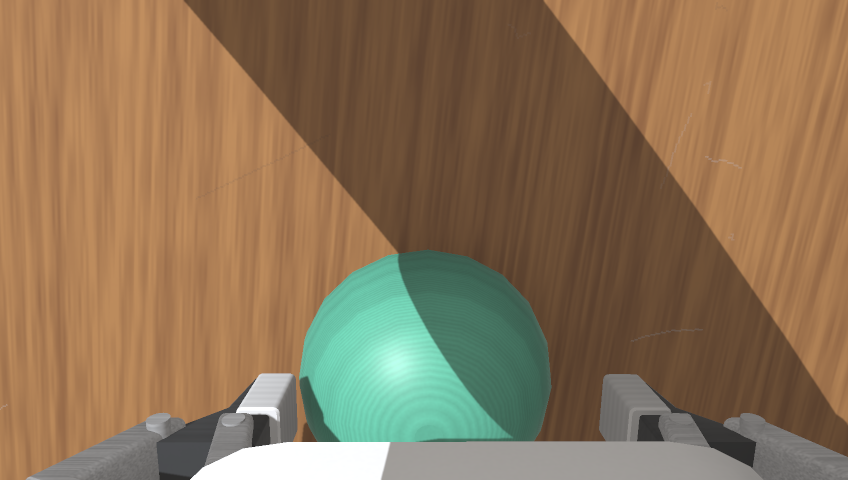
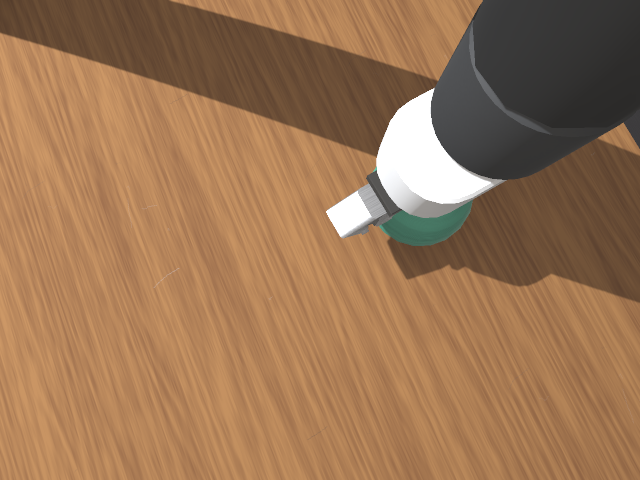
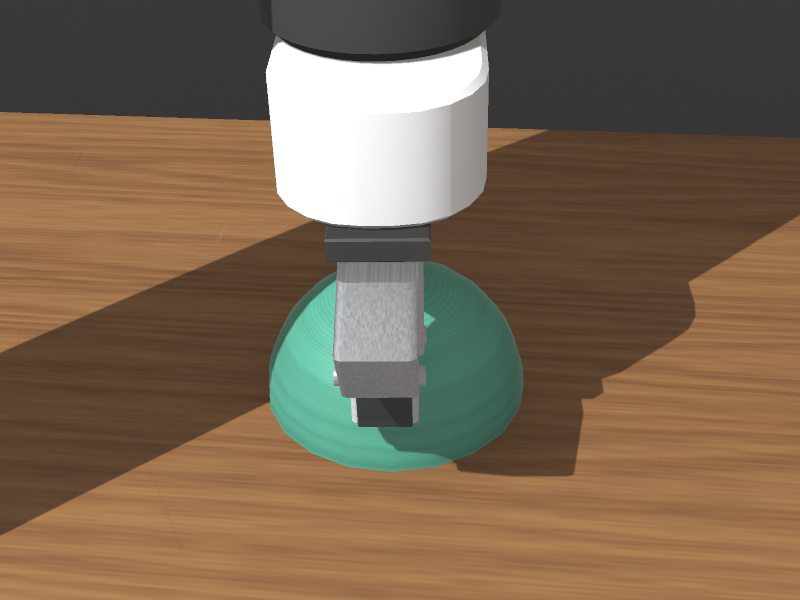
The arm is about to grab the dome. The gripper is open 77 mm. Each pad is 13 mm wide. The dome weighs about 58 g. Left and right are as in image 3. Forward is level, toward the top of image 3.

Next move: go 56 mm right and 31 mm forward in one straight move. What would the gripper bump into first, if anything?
The dome
